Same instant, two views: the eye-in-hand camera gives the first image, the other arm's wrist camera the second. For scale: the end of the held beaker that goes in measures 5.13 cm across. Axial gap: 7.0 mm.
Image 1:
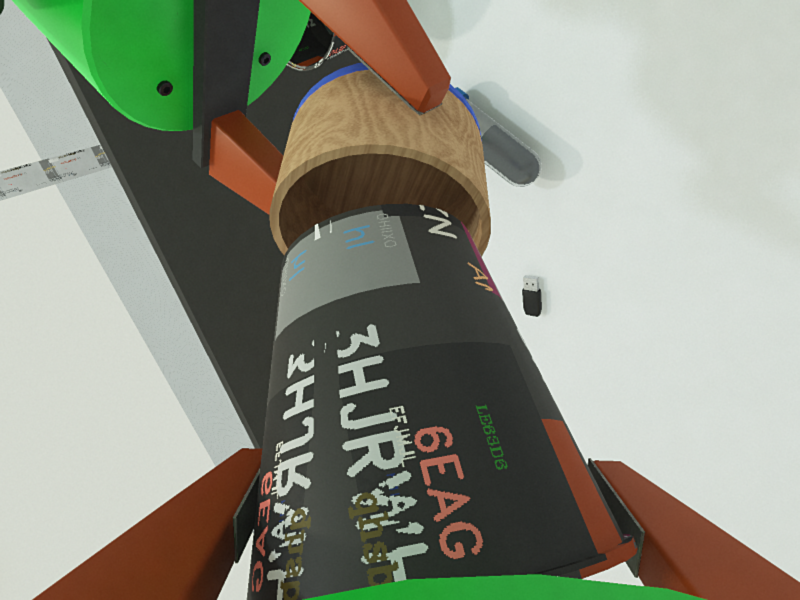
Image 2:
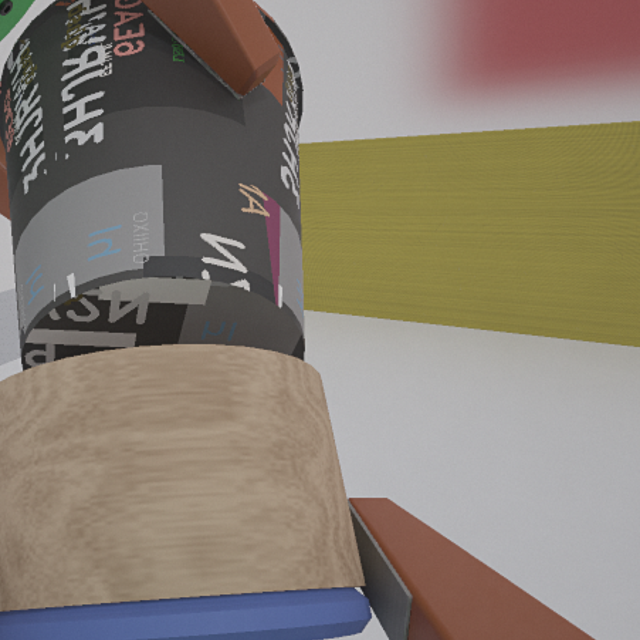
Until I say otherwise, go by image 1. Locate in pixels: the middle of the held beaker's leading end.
(378,263)
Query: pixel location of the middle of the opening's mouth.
(380,236)
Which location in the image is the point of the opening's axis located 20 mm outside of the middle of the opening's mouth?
(376,295)
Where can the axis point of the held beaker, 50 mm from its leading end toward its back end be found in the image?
(413,452)
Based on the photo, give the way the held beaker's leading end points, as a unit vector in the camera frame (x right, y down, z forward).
[-0.18, -0.88, 0.43]
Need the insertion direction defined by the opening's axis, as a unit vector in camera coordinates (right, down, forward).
[0.03, -0.82, 0.57]
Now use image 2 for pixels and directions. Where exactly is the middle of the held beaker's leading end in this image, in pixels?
(161,368)
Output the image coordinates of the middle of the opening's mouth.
(148,405)
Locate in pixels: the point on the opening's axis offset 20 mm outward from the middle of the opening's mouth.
(138,303)
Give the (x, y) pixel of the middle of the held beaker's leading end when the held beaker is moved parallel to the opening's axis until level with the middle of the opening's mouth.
(165,406)
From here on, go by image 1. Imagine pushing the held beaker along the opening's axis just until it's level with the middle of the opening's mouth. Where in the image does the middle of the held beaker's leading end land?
(379,244)
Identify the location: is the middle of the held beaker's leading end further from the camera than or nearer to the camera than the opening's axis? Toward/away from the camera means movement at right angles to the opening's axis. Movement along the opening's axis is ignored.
further
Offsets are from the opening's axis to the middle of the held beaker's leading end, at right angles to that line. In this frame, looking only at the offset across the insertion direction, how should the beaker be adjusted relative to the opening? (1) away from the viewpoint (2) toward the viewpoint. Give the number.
2
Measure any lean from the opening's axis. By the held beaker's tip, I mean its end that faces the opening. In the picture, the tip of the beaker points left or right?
left
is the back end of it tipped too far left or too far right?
right
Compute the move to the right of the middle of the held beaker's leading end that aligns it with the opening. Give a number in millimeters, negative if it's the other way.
0.0
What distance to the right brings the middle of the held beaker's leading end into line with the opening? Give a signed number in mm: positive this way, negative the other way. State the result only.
0.0
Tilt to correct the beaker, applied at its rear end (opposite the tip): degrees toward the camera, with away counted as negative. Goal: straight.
7.9°
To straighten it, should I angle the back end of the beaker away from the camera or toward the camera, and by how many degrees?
Toward the camera, 7.9 degrees
